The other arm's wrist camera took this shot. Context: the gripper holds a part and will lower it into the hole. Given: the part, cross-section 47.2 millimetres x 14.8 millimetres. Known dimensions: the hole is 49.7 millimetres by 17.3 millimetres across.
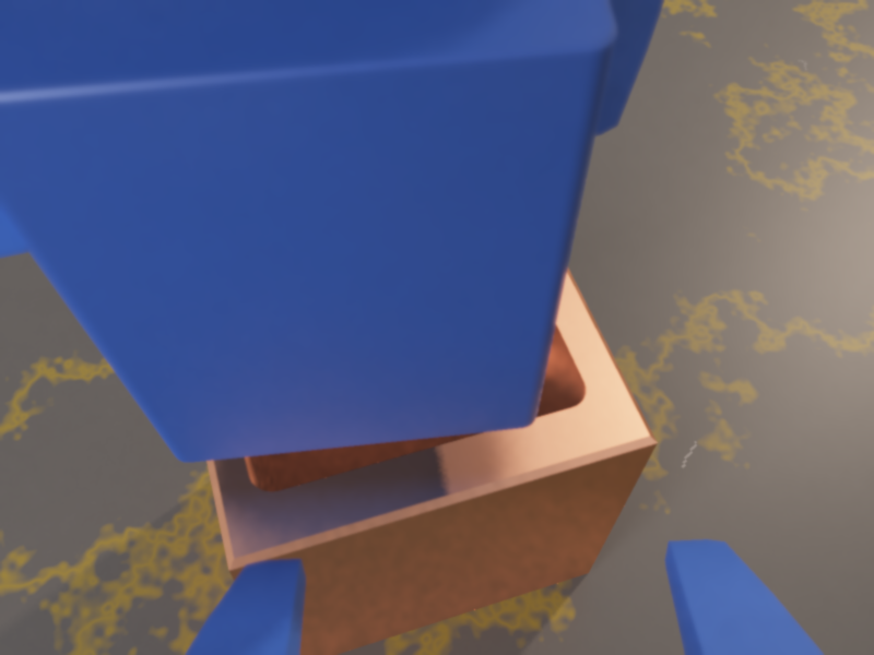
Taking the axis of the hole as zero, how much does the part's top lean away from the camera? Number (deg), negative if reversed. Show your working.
If it were straight, the part would be seen about 30° from end-on
It's seen about 26° from end-on
Its top leans 30 - 26 = 4° towards the camera, so its leading end points away from the camera
=> -4
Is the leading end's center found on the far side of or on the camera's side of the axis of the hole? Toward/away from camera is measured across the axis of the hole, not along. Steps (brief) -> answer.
Leading end at [354, 394], hole at [412, 396]
Gap along the axis ≈ 8.9 mm
Pushed straight in, it lands at [357, 425]
Its miss has a component of 27.4 px towards the camera
Scale that way ≈ 6.18 px/mm
Offset = 27.4 / 6.18 = 4.4 mm
=> Camera's side
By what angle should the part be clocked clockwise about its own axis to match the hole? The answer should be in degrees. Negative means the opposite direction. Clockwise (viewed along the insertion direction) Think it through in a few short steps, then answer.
Across its leading end, its midline runs from [175, 412] to [530, 377]
Matched to the hole, that would run from [177, 447] to [520, 345]
So it's rolled about 12° clockwise
=> -12
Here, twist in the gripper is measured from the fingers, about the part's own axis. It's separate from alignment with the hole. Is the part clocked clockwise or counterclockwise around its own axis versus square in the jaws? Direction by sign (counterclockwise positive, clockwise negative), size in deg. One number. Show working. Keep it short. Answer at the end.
Across its leading end, its midline runs from [175, 412] to [530, 377]
Square in the fingers, that would run from [177, 446] to [521, 345]
So it's rolled about 12° clockwise
=> -12
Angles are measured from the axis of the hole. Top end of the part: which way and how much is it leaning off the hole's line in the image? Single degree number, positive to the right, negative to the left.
-3°
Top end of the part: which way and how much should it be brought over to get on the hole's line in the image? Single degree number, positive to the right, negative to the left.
3°
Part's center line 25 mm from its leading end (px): [333, 295]
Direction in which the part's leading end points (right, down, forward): [0.01, 0.50, 0.87]
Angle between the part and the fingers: 32 degrees
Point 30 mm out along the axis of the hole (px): [414, 270]
